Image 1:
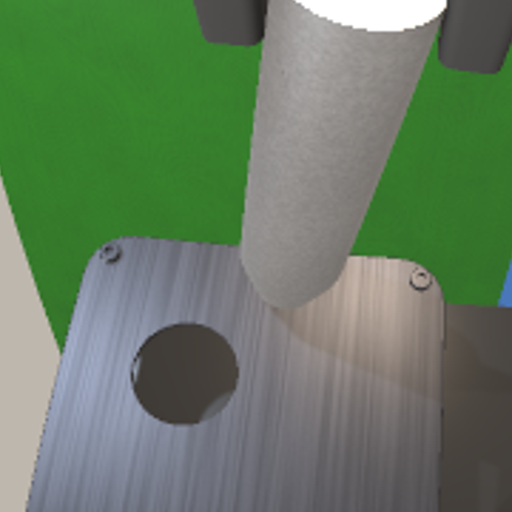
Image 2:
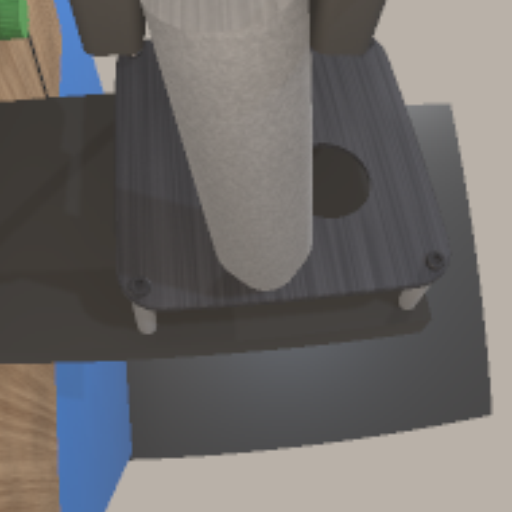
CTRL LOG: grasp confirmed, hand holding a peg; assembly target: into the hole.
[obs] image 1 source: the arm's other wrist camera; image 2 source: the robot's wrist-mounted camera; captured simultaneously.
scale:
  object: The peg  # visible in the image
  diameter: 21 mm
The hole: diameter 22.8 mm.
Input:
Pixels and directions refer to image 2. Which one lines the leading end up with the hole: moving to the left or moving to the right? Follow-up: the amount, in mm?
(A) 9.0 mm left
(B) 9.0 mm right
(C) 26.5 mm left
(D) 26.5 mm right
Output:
B
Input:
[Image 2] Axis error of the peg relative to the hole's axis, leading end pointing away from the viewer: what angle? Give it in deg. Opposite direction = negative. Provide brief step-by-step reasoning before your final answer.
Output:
Leading end at (266, 262)
50 mm back along its center line: (247, 130)
If it were straight, that would be at (294, 124)
The difference has a component of 15.4 px toward the viewer
At about 4.87 px/mm, that's 15.4 / 4.87 = 3.2 mm
Its rear end leans asin(3.2 / 50) = 4° that way, so its leading end points away from the viewer
Answer: 4
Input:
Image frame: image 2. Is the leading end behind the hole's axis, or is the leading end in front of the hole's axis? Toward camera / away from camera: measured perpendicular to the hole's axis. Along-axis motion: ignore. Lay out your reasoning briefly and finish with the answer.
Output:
Image 2: leading end at (266, 262), hole at (327, 179)
Image 1: leading end at (286, 279), hole at (184, 372)
Let g be the gap along the axis, d the offset away from image 2's camera, and s the offset to the right in image 2
s ≈ -9.0 mm
In image 2 it looks -21.9 mm out along the axis: 0.58 g + 0.82 d + 0.04 s = -21.9
In image 1 it looks 6.1 mm out along the axis: 0.36 g - 0.45 d + 0.82 s = 6.1
Solving: g = 2.4 mm, d = -28.0 mm
Answer: in front
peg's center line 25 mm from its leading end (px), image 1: (300, 220)
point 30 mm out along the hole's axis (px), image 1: (151, 316)
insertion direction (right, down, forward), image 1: [0.01, 0.58, 0.82]
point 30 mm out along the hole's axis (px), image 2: (349, 101)
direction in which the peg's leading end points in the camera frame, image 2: [0.17, 0.56, 0.81]
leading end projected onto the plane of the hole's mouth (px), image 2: (265, 266)
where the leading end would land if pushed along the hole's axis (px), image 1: (286, 283)
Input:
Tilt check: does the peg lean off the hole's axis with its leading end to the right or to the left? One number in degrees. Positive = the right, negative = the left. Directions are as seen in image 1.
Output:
-8
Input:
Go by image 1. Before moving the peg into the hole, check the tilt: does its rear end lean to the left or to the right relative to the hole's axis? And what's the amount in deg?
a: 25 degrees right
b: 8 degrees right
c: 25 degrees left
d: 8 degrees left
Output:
b
